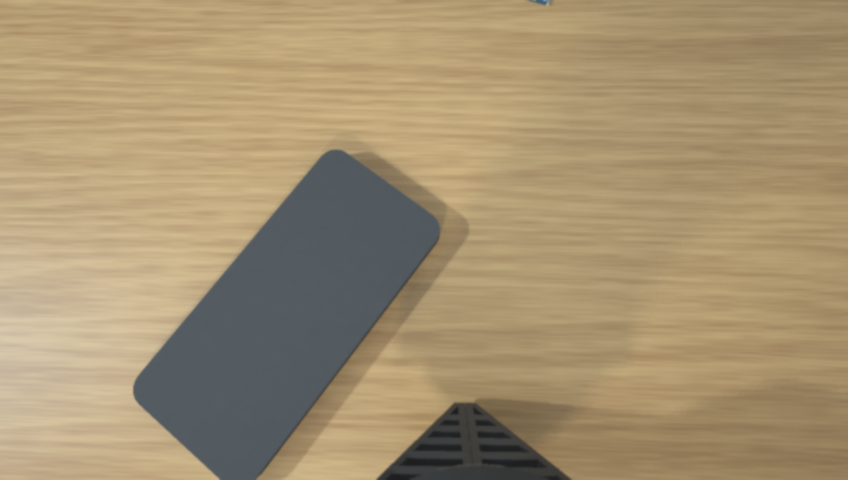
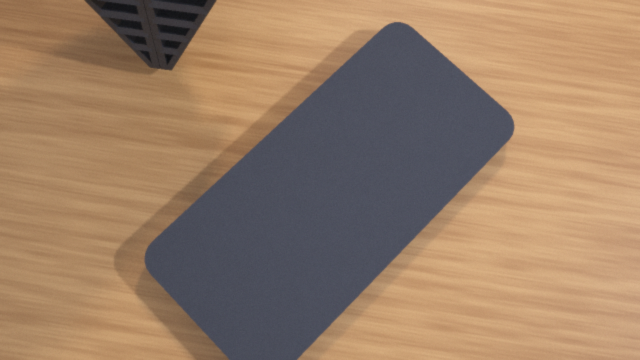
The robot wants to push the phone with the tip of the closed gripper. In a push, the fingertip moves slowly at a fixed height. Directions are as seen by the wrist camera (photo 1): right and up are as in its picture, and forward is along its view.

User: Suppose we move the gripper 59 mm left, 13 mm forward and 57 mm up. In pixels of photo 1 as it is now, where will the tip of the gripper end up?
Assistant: (326, 266)

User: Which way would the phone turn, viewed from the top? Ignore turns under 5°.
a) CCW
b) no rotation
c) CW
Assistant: a

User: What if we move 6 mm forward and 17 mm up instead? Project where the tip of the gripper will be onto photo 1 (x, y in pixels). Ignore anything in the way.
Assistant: (463, 363)
